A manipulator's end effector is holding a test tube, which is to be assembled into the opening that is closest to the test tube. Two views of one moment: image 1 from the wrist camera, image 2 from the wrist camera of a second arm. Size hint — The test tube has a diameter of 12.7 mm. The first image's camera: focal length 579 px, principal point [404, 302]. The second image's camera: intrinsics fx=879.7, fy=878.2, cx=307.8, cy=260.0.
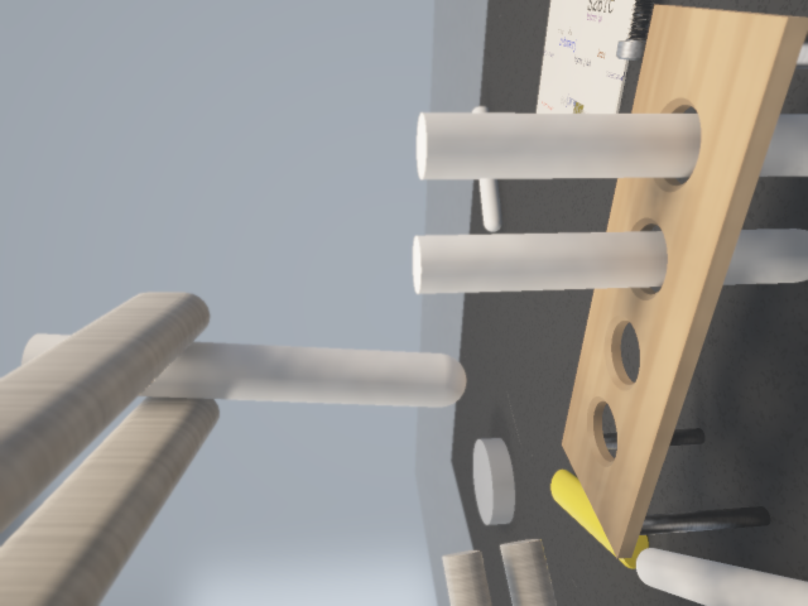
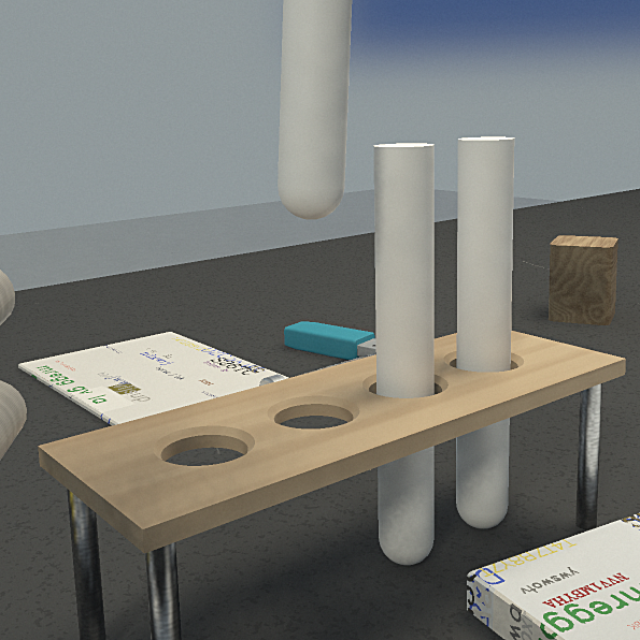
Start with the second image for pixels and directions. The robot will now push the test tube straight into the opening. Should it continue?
Not yet. Tilt the test tube's rear end 4° to the left and 4° nearer to the camera, pivoting on its tip. Shift the test tube 6 mm further from the camera. Then push it straight in.
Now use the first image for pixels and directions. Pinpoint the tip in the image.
[465, 381]
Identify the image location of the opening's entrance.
[621, 352]
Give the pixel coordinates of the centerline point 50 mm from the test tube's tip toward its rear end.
[252, 372]
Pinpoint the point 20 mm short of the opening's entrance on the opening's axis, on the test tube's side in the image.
[544, 356]
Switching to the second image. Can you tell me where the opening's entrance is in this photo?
[313, 411]
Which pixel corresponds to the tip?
[309, 219]
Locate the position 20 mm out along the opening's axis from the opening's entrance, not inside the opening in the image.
[310, 317]
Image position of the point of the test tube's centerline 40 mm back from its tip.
[317, 3]
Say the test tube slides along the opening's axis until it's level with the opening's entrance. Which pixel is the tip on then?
[315, 421]
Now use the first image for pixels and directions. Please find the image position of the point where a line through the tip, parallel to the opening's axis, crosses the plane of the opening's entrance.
[626, 373]
